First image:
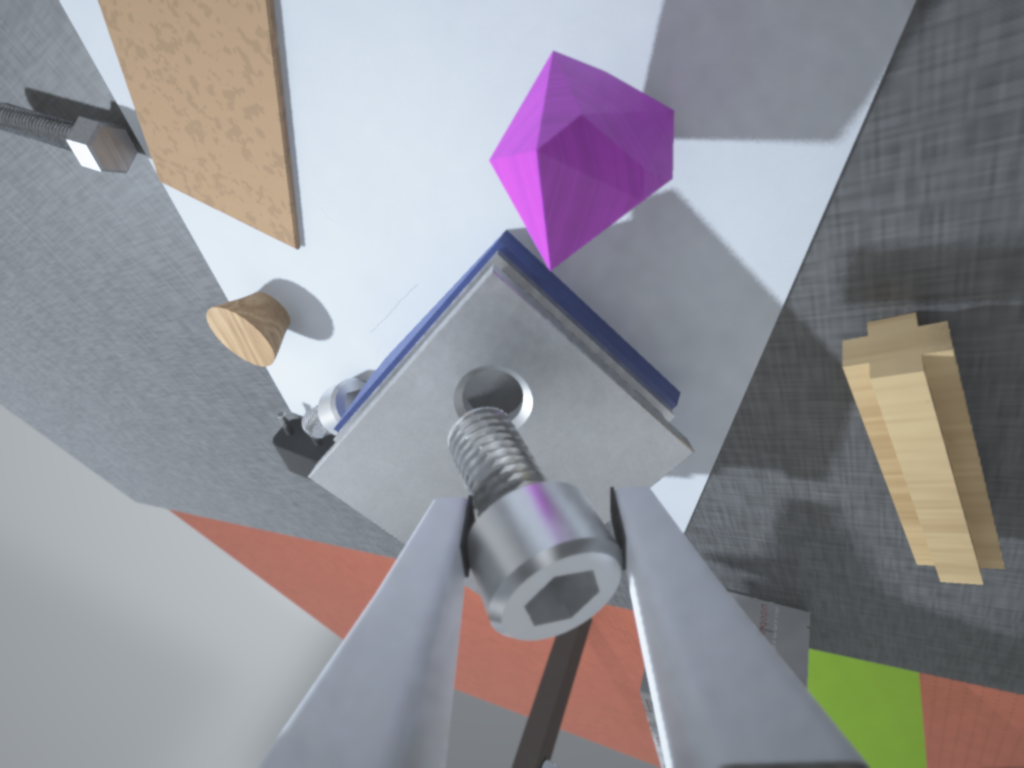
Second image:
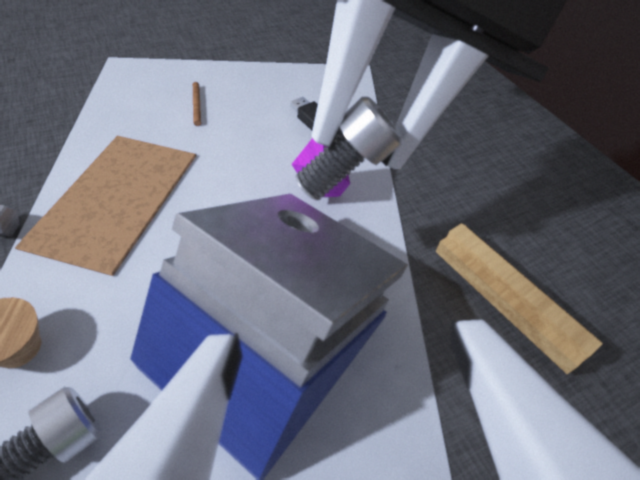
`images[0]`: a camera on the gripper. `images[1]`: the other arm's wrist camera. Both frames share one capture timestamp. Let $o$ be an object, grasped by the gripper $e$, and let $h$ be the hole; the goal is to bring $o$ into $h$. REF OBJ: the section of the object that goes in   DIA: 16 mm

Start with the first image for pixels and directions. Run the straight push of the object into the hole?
Not yet. Swing the object's tail end 24° left and 8° towards the camera, pivoting on its tip. Move the object 2 mm right and 1 mm towards the camera. Then push it straight in.
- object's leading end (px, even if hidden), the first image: (479, 433)
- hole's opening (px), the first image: (492, 401)
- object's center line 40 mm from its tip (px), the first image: (551, 575)
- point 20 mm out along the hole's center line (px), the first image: (487, 440)
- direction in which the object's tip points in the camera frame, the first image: [-0.35, -0.54, 0.77]
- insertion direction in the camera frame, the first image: [0.03, -0.40, 0.92]
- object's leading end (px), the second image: (307, 187)
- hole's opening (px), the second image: (298, 220)
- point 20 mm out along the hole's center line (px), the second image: (314, 181)
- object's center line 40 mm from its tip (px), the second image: (376, 125)
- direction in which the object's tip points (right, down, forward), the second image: [-0.71, 0.58, 0.39]
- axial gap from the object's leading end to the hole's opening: 17 mm
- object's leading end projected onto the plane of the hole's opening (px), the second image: (294, 219)
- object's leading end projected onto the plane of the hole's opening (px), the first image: (485, 402)
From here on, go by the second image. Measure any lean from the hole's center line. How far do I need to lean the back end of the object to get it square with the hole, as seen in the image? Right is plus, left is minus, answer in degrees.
-25°
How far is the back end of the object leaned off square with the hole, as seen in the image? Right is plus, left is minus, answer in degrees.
25°
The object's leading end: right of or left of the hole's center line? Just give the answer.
left
